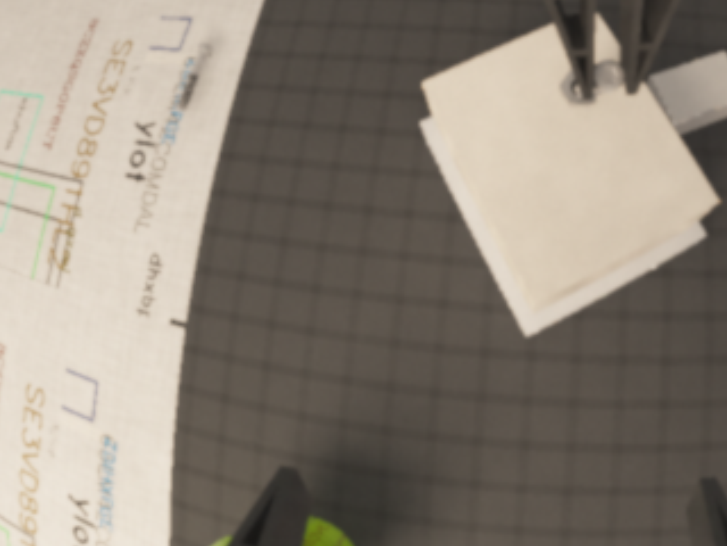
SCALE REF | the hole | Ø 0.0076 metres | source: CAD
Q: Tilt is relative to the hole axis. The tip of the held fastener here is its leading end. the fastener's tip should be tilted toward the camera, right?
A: yes
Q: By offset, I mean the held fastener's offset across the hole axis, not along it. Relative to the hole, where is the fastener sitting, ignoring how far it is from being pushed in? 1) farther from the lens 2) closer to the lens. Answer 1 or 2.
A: 2
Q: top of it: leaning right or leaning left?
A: right
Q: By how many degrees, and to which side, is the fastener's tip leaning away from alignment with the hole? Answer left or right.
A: 9 degrees, left
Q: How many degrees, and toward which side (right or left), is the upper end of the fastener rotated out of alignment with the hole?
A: 9° to the right
